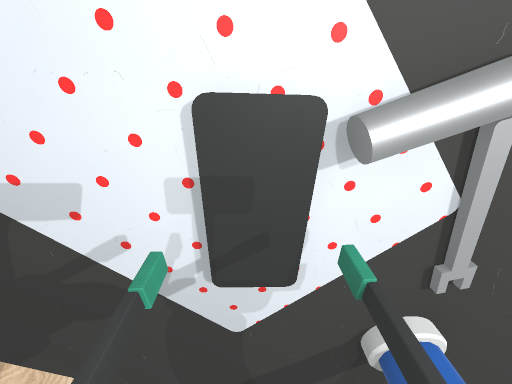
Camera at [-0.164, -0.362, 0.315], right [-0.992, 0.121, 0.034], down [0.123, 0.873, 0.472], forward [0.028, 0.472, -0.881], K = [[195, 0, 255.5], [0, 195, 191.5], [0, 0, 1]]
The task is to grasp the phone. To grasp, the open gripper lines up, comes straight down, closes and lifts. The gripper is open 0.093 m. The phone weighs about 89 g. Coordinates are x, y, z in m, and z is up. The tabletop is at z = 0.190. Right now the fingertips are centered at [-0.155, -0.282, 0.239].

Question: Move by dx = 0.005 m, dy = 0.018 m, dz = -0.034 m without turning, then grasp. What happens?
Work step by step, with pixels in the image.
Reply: Open fingertips: [185, 242] and [311, 237]
Their height above the table: 0.015 m
Way in: clear.
Between the pads: nothing. They close 0.005 m short of it.
Answer: The fingers miss it, and close on air.

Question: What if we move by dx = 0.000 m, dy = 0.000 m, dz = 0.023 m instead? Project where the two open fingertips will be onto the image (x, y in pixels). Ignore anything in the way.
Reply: [145, 303] and [361, 294]

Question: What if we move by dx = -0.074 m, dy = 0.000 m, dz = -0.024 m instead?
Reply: [295, 217] and [440, 212]
